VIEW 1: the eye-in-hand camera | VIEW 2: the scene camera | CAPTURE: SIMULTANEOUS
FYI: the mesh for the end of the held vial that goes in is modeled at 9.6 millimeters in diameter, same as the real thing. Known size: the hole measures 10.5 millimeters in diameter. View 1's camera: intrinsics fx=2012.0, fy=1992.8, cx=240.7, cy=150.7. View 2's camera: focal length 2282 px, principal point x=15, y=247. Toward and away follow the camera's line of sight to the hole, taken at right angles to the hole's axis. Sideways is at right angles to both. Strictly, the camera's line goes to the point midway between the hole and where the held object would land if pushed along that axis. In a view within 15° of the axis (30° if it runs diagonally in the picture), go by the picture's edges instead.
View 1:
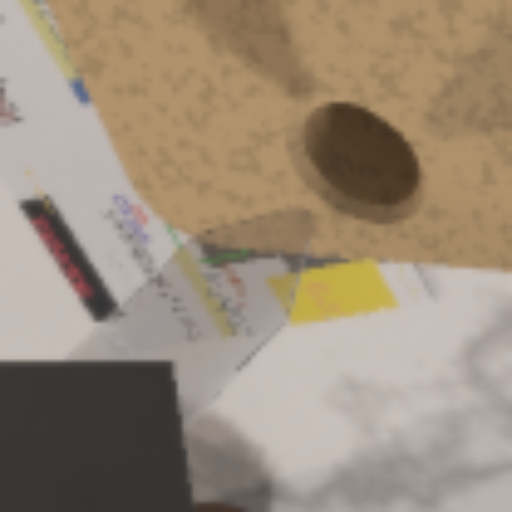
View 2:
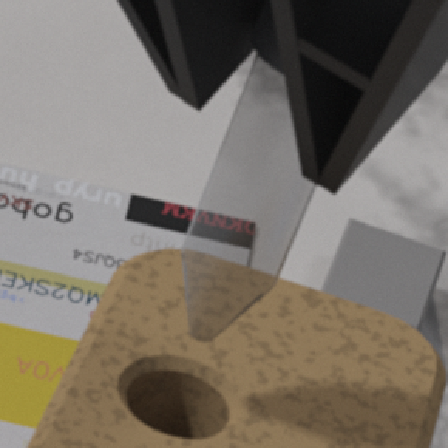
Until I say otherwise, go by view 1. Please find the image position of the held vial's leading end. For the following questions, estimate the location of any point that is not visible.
x=301, y=218
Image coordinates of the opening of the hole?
x=354, y=162
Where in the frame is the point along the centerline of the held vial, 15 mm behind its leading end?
x=186, y=333
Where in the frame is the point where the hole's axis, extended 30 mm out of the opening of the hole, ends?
x=158, y=421
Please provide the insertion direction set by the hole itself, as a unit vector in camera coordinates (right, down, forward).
[0.49, -0.61, 0.62]
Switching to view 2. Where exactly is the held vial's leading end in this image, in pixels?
x=201, y=334
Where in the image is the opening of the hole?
x=180, y=396
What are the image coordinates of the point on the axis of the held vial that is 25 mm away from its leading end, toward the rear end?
x=286, y=121
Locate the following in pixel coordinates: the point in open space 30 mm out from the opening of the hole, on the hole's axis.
x=251, y=148
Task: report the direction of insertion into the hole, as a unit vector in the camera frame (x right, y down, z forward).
[-0.17, 0.79, 0.59]
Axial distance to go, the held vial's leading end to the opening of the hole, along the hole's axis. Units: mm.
7.5 mm
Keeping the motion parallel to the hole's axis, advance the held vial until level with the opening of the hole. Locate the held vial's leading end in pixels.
x=184, y=393
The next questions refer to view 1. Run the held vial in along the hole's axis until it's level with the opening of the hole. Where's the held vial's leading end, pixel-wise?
x=346, y=160
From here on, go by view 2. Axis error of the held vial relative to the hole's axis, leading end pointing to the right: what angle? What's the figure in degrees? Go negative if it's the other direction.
-5
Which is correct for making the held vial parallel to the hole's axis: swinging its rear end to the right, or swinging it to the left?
Left
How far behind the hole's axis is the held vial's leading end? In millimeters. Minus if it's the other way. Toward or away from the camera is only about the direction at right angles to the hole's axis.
0.7
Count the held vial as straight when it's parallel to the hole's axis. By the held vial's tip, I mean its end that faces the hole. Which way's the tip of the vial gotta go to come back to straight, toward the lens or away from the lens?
Away
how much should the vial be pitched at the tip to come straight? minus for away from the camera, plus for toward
-4°
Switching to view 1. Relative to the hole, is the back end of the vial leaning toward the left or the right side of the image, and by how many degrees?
Toward the left side, 6 degrees
